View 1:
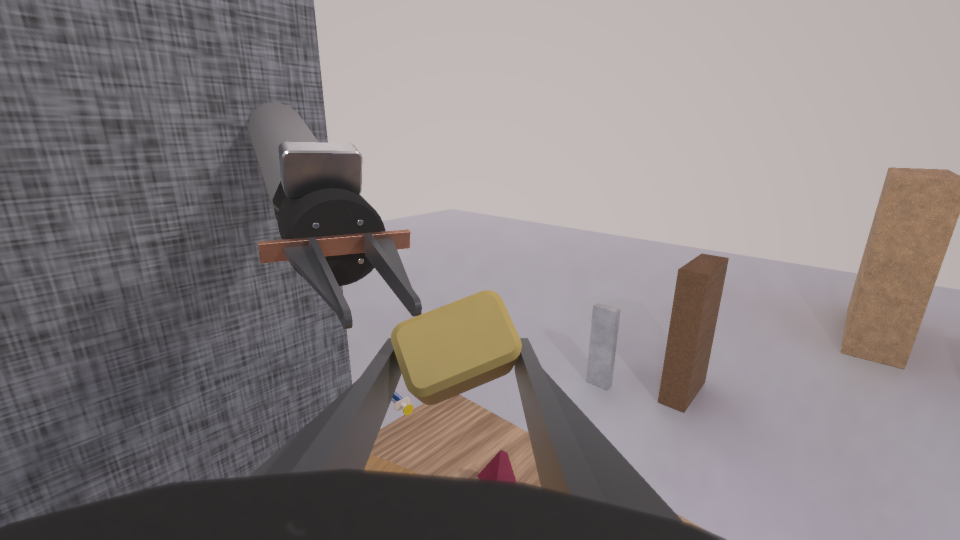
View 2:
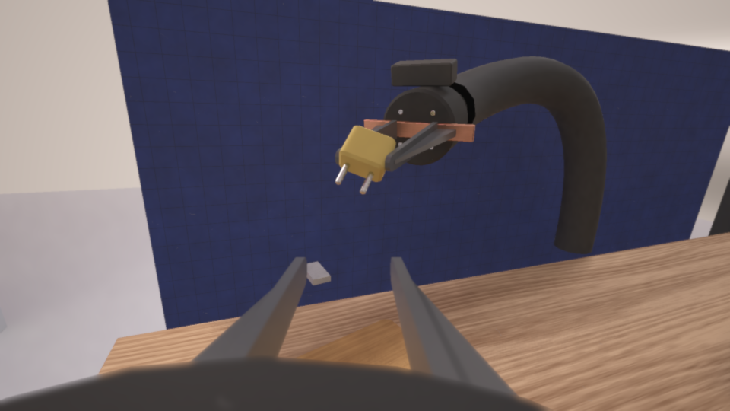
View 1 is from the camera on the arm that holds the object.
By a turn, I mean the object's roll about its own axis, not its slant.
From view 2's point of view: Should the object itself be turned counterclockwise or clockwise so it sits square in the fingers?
Counterclockwise

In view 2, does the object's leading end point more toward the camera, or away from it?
Toward

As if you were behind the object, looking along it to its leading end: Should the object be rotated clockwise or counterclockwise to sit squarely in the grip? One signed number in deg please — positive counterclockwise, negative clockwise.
-22.1

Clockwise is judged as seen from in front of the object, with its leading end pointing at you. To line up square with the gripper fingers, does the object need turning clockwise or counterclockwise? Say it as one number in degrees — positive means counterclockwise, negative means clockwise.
+22.1

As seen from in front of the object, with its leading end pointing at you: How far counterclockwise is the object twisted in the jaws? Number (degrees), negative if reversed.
-22.1
